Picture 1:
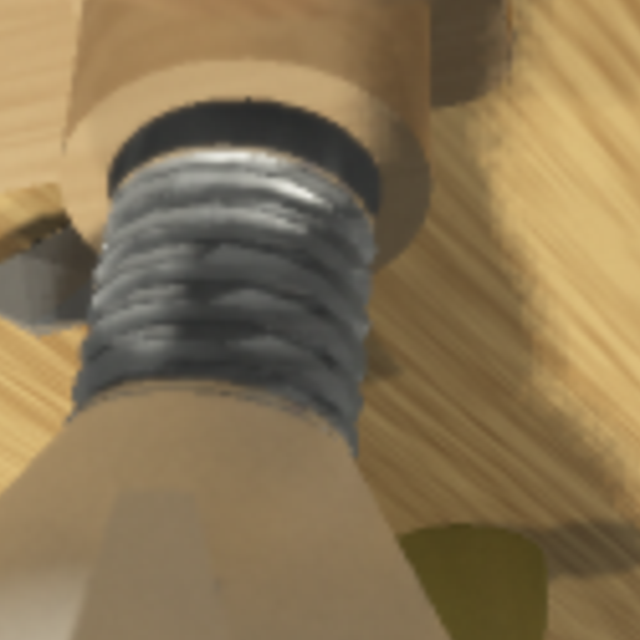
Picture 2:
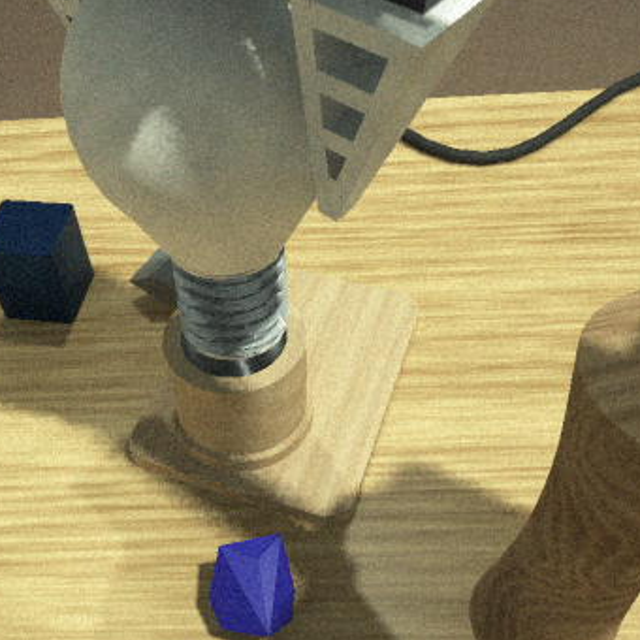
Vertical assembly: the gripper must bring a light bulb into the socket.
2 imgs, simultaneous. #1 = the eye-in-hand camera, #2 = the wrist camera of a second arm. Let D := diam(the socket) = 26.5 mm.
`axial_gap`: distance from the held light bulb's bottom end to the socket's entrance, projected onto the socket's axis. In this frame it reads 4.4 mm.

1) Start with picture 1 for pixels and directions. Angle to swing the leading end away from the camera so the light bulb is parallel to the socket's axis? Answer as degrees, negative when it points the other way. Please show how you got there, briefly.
If it were straight, the light bulb would be seen about 51° from end-on
It's seen about 54° from end-on
Its tail end leans 54 - 51 = 3° further from the camera, so its leading end points nearer to the camera
So: 3

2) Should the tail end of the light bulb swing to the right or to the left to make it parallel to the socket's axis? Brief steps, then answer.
Leading end at (241, 224)
20 mm back along its center line: (215, 407)
If it were straight, that would be at (230, 401)
The difference has a component of 14.7 px to the left
At about 11.35 px/mm, that's 14.7 / 11.35 = 1.3 mm
Its tail end leans asin(1.3 / 20) = 4° that way, so its leading end points to the right
So: right
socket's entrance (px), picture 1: (243, 194)
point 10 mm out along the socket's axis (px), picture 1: (238, 277)
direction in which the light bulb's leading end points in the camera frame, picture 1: [0.14, -0.89, 0.44]
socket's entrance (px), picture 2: (233, 335)
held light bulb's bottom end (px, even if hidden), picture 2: (235, 325)
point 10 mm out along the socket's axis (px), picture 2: (230, 307)
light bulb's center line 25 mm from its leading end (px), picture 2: (226, 241)
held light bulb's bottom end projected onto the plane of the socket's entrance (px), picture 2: (236, 337)
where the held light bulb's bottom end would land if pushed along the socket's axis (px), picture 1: (243, 188)

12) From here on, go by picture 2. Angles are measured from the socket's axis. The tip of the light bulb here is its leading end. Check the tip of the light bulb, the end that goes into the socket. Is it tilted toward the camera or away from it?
Toward the camera

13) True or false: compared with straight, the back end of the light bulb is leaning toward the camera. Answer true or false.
false
